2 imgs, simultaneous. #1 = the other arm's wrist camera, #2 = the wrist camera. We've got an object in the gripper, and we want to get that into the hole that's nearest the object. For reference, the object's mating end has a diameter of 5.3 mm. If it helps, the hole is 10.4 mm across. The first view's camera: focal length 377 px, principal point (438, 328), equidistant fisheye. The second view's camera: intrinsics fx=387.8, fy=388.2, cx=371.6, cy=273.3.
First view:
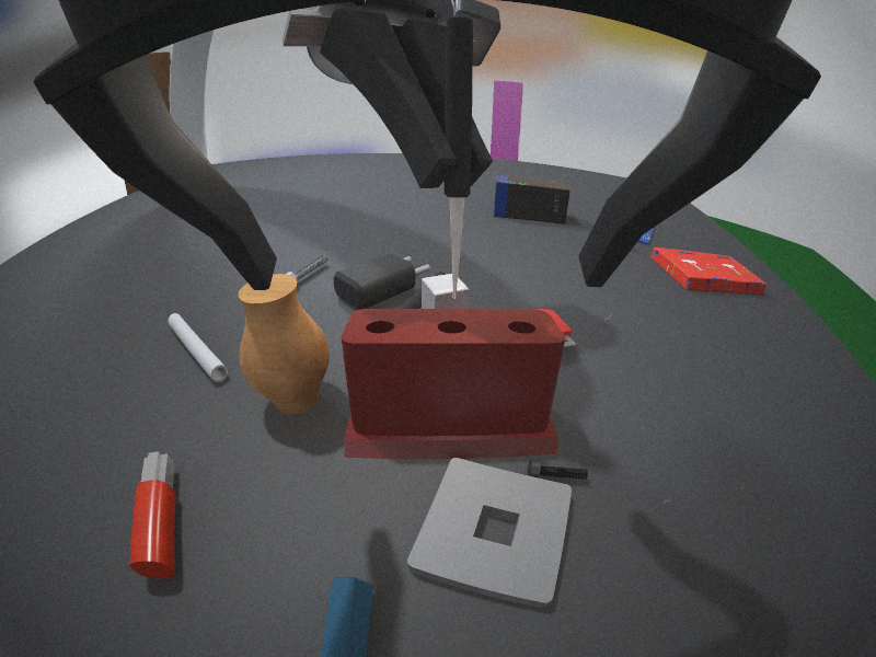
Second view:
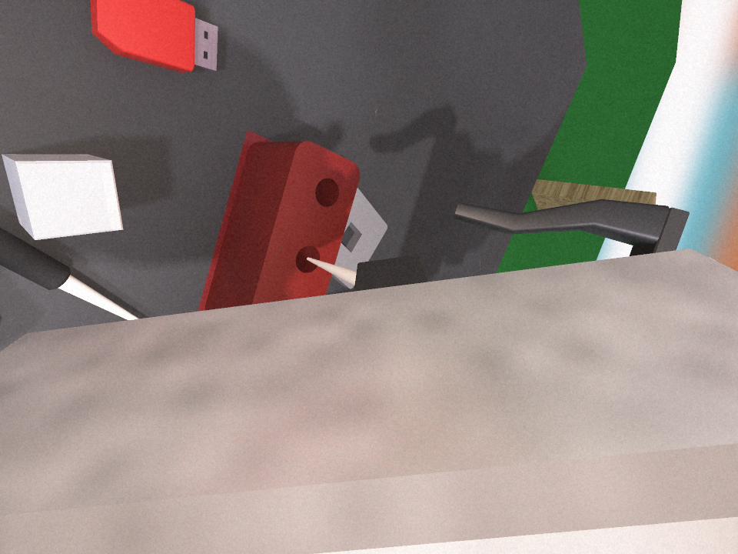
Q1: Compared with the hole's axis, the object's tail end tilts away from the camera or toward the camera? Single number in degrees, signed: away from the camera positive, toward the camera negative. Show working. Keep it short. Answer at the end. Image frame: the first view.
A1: If it were straight, the object would be seen about 69° from end-on
It's seen about 69° from end-on
Its tail end leans 69 - 69 = 0°
Answer: 0
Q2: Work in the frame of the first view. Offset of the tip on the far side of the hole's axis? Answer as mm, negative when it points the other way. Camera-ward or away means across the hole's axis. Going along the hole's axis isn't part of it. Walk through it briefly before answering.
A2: The first view: tip at (454, 298), hole at (451, 327)
The second view: tip at (308, 258), hole at (308, 259)
Let g be the gap along the axis, d the offset away from the first view's camera, and s the offset to the right in the first view
s ≈ 0.6 mm
In the first view it looks 10.4 mm out along the axis: 0.9 g + 0.43 d = 10.4
In the second view it looks -0.1 mm out along the axis: 0.55 g - 0.83 d - 0.05 s = -0.1
Solving: g = 8.7 mm, d = 5.9 mm
Answer: 5.9
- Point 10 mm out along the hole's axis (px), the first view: (452, 300)
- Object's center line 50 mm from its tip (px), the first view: (457, 156)
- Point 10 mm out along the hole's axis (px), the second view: (322, 265)
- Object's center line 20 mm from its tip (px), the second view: (341, 272)
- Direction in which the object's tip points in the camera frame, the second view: [-0.64, -0.25, 0.73]
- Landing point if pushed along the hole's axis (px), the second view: (295, 253)
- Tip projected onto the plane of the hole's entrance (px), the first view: (453, 320)
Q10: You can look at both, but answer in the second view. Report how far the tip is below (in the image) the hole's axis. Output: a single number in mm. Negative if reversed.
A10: -0.2
